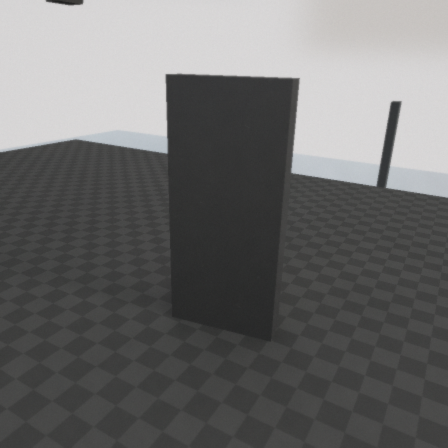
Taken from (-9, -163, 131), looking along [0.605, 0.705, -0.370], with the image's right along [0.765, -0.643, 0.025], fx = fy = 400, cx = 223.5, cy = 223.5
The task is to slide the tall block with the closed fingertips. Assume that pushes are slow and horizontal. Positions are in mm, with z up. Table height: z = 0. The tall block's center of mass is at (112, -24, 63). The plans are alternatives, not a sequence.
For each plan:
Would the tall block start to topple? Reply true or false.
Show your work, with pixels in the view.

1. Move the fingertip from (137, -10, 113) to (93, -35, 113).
Center of mass: (227, 213)
Path: (249, 102) to (212, 111)
The push is 113 mm up, and the edge of the base is 7 mm past the center of mass.
Tipping takes table friction over about 0.1, and most tables have more.
Answer: true

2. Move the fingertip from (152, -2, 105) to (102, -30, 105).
Center of mass: (227, 213)
Path: (258, 115) to (221, 128)
The push is 105 mm up, and the edge of the base is 7 mm past the center of mass.
Tipping takes table friction over about 0.1, and most tables have more.
Answer: true
